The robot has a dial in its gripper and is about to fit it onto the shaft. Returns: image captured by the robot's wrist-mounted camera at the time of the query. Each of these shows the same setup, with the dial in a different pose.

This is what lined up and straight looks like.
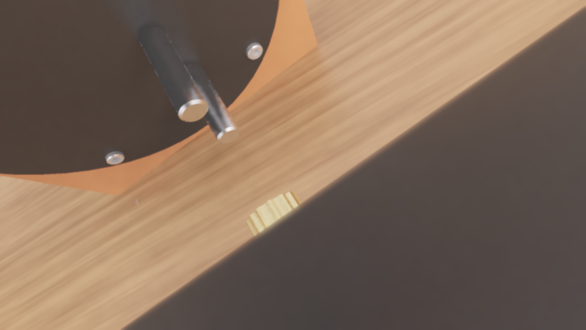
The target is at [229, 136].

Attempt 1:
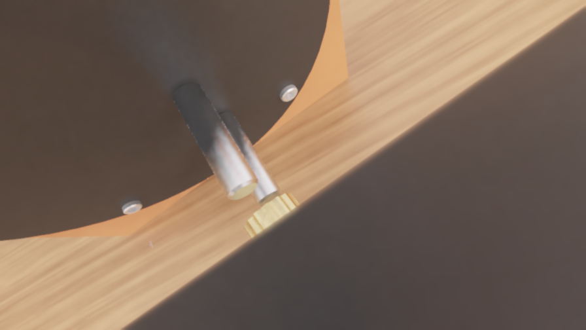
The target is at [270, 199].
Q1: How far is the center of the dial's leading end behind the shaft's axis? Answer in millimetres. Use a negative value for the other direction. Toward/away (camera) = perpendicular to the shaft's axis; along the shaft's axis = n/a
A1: 1

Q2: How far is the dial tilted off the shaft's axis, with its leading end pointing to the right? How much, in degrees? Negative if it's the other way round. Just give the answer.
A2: -5

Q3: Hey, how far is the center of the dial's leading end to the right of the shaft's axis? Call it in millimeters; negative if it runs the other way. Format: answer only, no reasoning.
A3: -2

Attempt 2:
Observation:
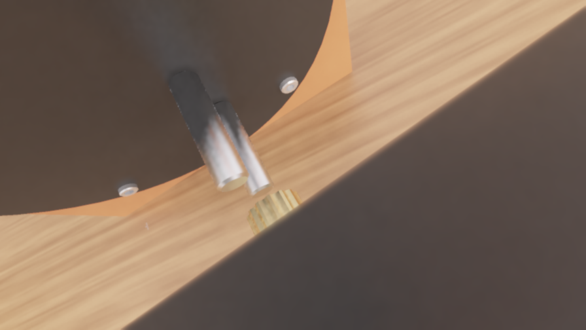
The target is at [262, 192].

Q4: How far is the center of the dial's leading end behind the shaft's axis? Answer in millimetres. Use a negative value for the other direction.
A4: 3

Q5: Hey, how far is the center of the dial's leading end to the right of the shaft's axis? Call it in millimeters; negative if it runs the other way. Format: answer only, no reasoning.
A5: 1

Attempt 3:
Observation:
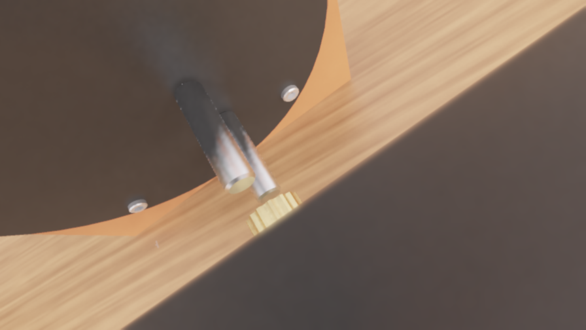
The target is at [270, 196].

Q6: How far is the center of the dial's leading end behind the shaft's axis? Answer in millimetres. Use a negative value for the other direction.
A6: 0

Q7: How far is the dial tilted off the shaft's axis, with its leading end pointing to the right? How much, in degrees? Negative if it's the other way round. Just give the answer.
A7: 0

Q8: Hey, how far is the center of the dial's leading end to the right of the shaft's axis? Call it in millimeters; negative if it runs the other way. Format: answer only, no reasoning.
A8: -1

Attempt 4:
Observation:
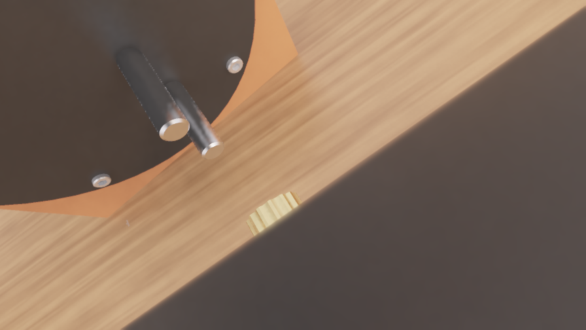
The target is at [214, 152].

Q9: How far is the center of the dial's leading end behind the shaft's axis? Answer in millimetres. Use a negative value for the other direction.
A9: -1

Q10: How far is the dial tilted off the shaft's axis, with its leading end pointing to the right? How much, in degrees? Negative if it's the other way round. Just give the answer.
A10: 4

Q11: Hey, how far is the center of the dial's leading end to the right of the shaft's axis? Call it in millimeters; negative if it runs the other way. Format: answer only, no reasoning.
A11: 5

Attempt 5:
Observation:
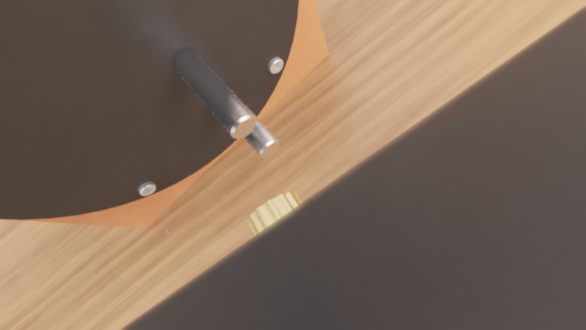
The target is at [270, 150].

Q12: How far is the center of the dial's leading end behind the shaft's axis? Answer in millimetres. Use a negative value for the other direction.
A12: -3

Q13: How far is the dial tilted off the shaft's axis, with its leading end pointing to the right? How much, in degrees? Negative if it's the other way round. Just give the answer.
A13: 8

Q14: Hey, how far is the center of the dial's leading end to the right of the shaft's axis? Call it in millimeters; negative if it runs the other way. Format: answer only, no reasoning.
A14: -11

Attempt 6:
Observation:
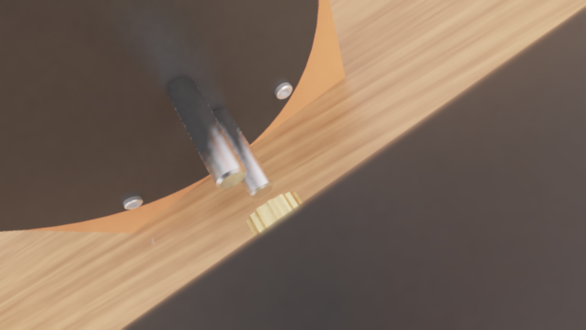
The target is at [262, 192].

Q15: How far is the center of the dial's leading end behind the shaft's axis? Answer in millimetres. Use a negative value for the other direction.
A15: 0

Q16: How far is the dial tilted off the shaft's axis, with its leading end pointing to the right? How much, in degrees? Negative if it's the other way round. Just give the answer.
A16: 0

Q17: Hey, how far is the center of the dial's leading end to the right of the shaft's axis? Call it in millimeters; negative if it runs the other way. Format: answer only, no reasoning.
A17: 0

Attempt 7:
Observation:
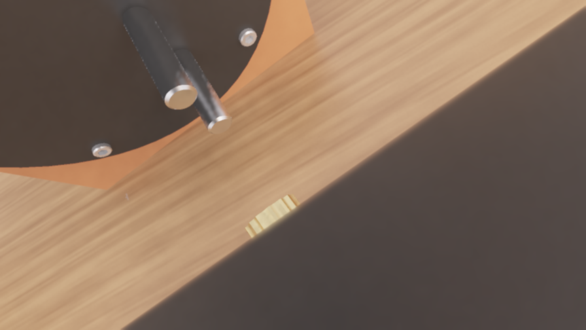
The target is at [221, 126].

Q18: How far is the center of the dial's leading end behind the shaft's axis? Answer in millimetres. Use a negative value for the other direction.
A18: 4

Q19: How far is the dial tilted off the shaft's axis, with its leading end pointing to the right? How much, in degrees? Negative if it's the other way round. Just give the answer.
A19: -5
